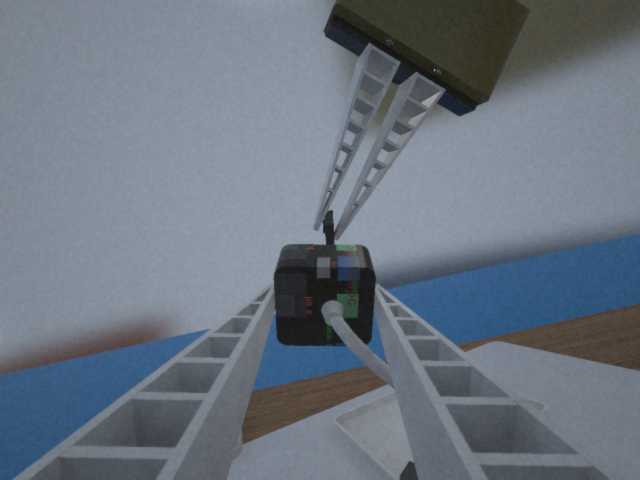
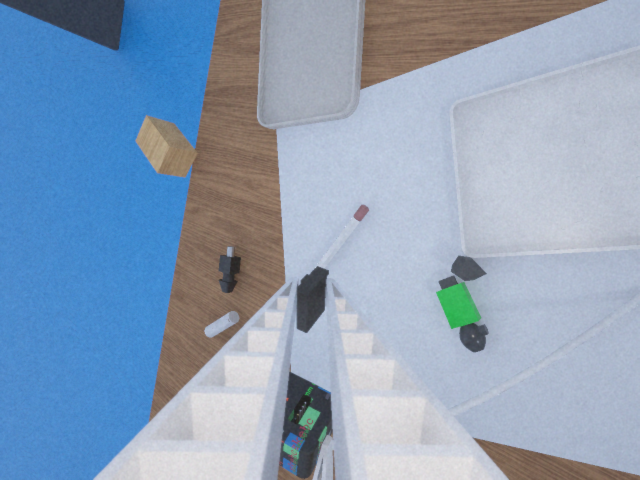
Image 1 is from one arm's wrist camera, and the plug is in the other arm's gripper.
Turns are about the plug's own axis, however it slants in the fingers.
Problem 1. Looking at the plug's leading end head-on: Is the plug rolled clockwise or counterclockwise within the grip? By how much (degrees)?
29 deg counterclockwise
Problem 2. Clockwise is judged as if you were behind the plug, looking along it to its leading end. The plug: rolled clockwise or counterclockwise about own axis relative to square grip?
clockwise
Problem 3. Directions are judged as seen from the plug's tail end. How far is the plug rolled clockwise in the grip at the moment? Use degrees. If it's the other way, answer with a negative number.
29
